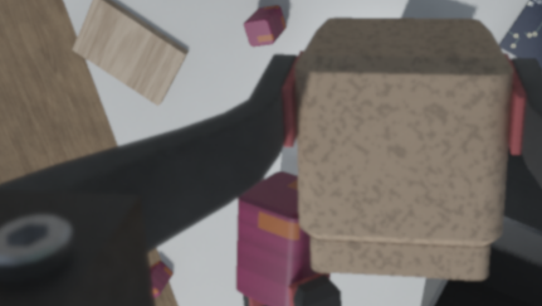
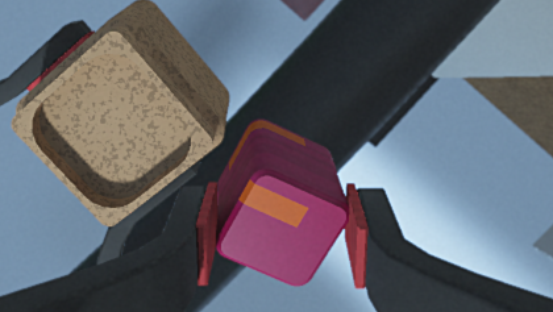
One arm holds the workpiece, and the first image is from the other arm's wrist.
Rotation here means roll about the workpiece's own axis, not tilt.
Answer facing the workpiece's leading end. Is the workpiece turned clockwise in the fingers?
No
